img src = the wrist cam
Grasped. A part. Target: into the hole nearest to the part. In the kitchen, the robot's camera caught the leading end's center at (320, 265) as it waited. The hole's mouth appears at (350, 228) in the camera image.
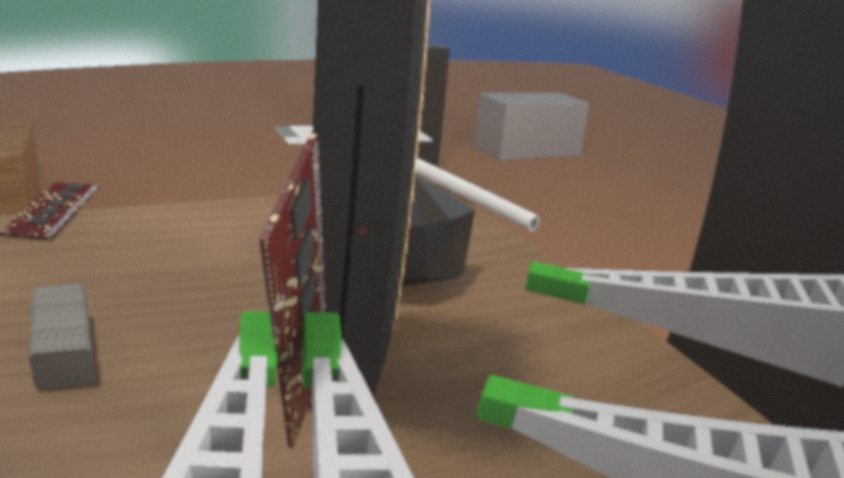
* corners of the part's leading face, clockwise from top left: (310, 140), (317, 141), (326, 353), (321, 352)
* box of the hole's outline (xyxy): [336, 91, 363, 344]
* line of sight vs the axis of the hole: 24.8°
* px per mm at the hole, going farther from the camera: 3.1
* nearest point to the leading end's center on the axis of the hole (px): (332, 267)
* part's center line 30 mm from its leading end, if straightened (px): (289, 325)
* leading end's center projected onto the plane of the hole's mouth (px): (340, 226)
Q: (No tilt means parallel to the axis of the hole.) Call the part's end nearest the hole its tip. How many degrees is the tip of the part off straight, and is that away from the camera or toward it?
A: 21.5°, toward the camera
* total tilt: 21.9°
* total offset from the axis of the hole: 3 mm
